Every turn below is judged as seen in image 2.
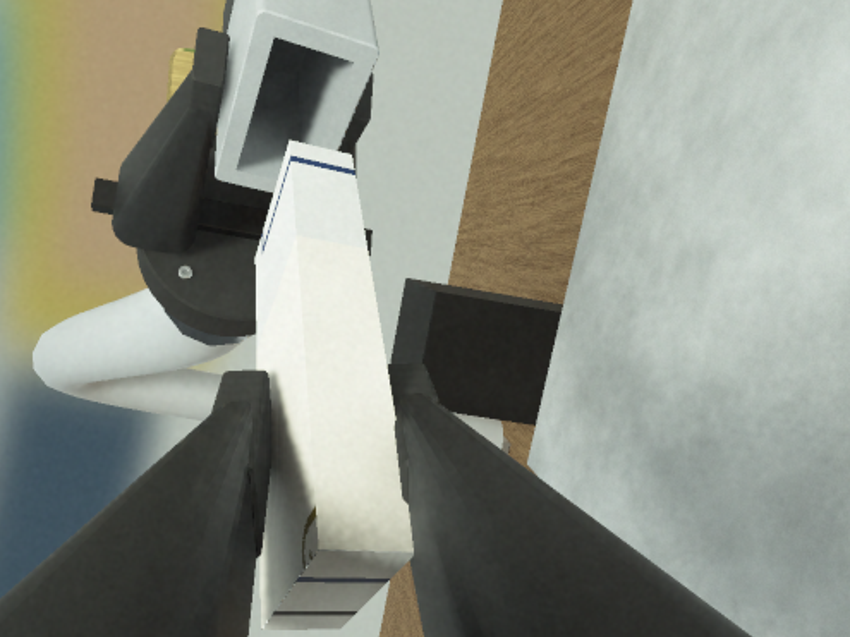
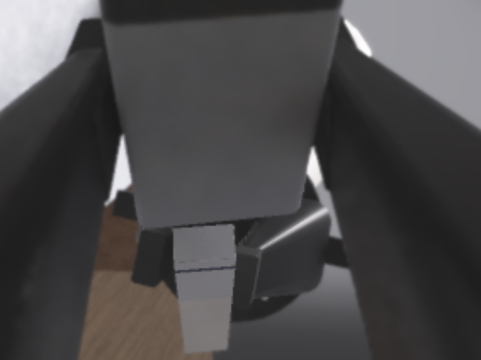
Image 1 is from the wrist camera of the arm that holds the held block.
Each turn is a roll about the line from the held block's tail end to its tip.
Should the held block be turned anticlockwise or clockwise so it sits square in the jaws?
clockwise

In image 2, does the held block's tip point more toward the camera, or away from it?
toward

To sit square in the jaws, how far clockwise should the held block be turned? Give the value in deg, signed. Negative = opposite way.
+18.2
